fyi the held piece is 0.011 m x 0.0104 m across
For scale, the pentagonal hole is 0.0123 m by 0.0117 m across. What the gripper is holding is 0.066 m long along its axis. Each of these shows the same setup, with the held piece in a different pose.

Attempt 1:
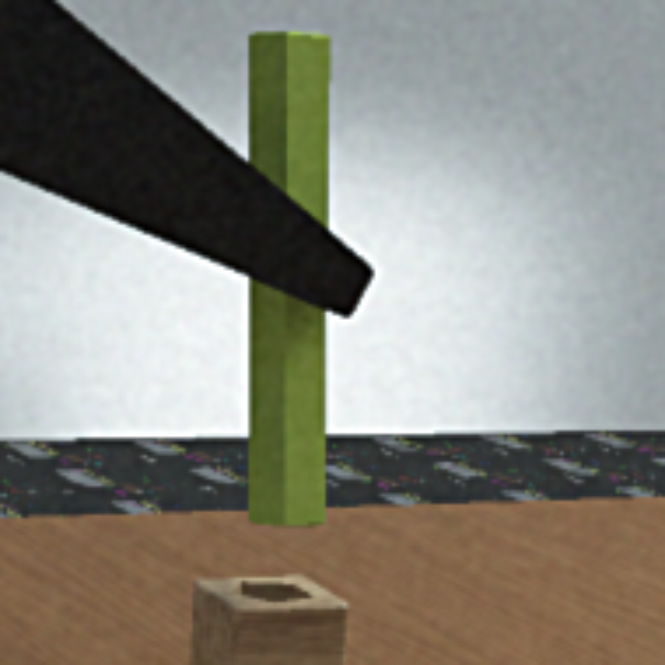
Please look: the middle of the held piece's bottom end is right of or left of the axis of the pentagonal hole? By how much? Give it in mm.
right, 1.8 mm
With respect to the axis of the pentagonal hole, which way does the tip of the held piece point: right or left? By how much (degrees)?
right, 3.1 degrees
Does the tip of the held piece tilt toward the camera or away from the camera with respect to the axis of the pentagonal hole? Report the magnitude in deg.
toward, 5.9 degrees
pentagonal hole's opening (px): [271, 591]
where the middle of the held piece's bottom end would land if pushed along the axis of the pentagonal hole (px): [283, 591]
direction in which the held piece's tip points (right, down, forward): [-0.03, 0.96, 0.27]

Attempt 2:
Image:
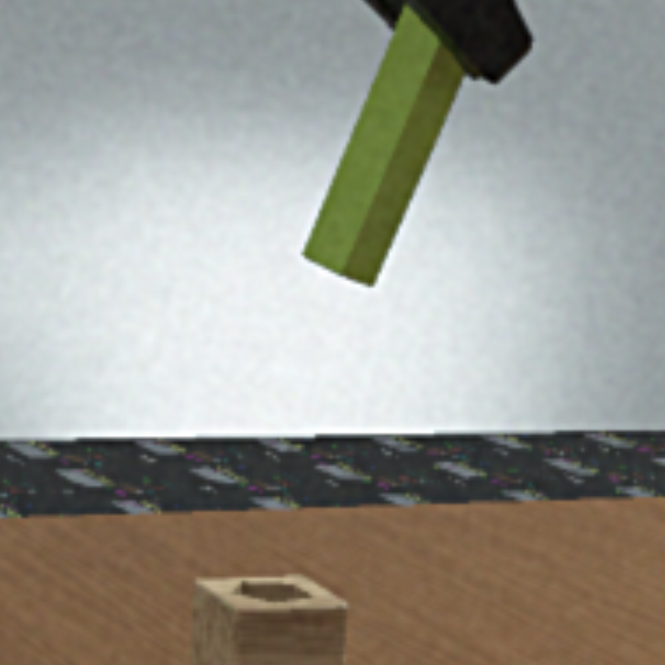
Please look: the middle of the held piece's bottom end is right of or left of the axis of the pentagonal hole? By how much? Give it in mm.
right, 6.3 mm
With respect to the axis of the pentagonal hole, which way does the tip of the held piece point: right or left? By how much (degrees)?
left, 19.6 degrees
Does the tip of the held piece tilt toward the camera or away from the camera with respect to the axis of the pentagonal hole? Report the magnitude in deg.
toward, 1.1 degrees
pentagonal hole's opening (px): [271, 591]
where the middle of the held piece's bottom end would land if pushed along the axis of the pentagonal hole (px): [314, 598]
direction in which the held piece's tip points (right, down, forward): [-0.42, 0.86, 0.30]

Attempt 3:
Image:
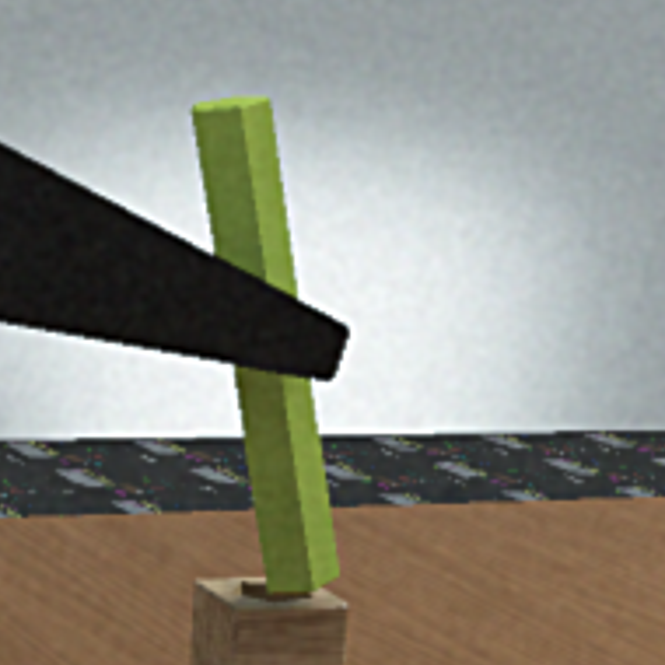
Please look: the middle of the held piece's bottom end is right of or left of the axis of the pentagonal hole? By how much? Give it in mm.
right, 4.1 mm
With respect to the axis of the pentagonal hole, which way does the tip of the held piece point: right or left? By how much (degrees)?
right, 11.8 degrees
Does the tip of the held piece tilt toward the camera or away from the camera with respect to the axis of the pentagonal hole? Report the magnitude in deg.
away, 4.1 degrees
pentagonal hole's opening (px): [271, 591]
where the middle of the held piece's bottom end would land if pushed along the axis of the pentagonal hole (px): [299, 600]
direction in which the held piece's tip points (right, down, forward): [0.11, 0.89, 0.44]

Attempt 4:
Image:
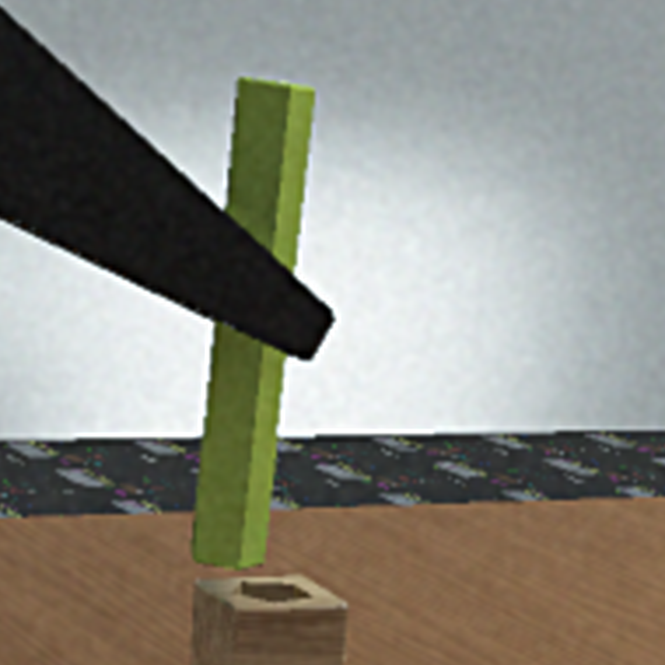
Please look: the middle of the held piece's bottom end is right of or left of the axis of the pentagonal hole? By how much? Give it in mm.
left, 7.0 mm
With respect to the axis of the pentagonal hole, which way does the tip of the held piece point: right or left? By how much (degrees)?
left, 3.0 degrees
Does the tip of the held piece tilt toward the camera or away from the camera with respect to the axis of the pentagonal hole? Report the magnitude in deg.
toward, 1.5 degrees
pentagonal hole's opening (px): [271, 591]
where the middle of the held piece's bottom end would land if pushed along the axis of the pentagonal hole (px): [222, 586]
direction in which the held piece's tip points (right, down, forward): [-0.14, 0.93, 0.34]

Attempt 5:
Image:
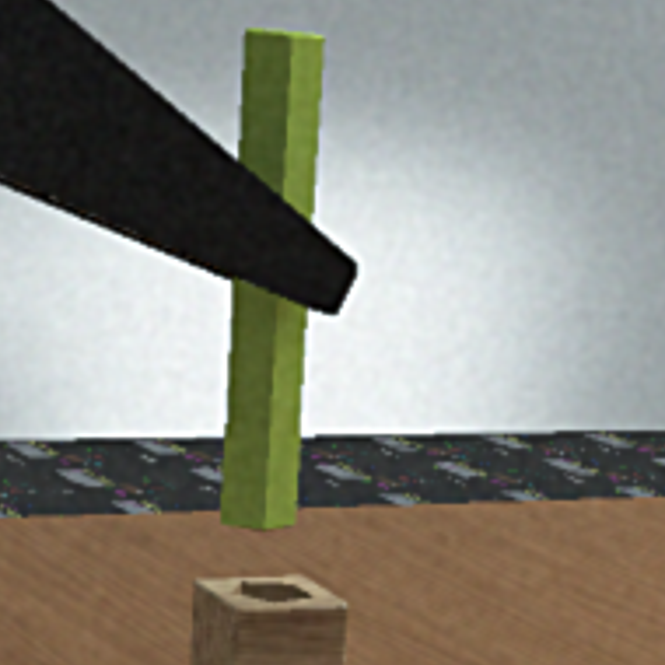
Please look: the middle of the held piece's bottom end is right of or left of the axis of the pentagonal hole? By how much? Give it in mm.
left, 2.9 mm
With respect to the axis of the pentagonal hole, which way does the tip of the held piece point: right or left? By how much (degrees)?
0.0 degrees
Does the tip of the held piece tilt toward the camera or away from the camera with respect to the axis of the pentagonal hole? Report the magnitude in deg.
0.0 degrees
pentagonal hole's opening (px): [271, 591]
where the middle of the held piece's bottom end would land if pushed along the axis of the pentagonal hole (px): [250, 592]
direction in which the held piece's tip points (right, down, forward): [-0.09, 0.93, 0.37]

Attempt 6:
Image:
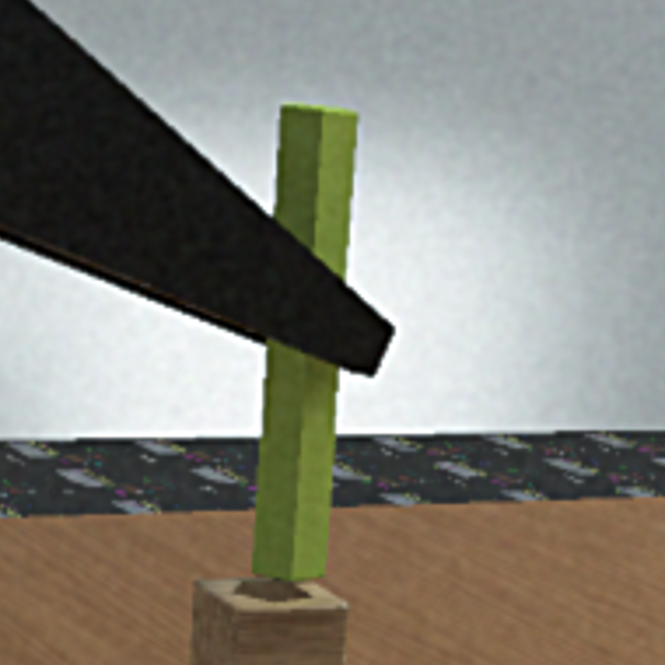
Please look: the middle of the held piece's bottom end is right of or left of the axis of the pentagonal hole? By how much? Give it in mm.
right, 2.1 mm
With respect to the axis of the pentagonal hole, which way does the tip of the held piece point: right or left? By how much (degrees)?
left, 0.3 degrees
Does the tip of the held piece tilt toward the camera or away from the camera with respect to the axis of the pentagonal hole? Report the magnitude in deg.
toward, 0.3 degrees
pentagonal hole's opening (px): [271, 591]
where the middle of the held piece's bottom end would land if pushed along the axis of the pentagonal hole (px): [286, 576]
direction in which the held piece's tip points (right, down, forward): [-0.09, 0.93, 0.36]

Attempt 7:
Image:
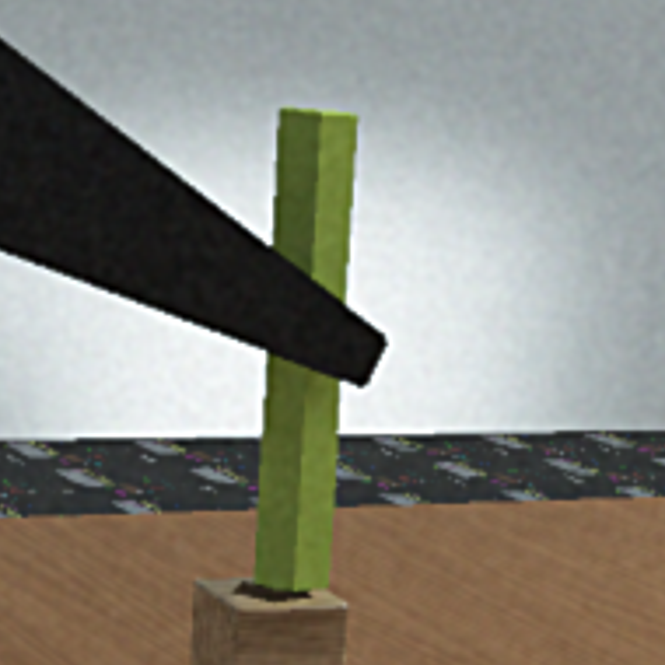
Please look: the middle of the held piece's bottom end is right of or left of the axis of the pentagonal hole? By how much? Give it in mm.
right, 2.7 mm
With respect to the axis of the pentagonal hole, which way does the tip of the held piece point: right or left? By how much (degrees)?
right, 0.2 degrees
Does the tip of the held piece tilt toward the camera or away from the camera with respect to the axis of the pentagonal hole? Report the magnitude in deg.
toward, 1.6 degrees
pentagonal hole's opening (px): [271, 591]
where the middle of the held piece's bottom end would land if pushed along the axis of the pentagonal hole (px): [290, 586]
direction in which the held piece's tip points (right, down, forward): [-0.08, 0.94, 0.34]
